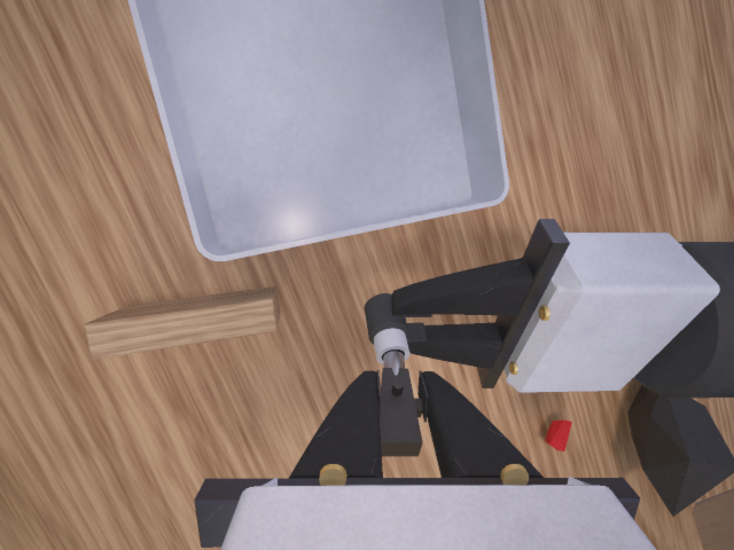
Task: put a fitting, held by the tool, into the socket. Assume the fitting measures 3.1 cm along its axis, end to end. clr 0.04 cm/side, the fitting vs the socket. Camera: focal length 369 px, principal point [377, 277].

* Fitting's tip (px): [393, 356]
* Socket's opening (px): [393, 356]
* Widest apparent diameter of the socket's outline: 22 px
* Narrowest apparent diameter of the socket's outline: 12 px
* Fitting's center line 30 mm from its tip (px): [398, 447]
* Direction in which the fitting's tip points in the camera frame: [-0.02, -0.70, 0.72]
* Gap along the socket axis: 1.3 mm
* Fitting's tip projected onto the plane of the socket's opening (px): [393, 353]
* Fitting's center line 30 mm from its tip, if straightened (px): [412, 447]
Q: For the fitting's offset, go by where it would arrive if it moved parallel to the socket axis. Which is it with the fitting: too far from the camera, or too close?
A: Too close to the camera, 1.5 mm.
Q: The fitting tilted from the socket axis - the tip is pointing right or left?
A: Right
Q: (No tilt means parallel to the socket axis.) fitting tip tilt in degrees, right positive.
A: 7
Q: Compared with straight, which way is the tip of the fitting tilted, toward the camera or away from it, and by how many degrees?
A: Away from the camera, 2°
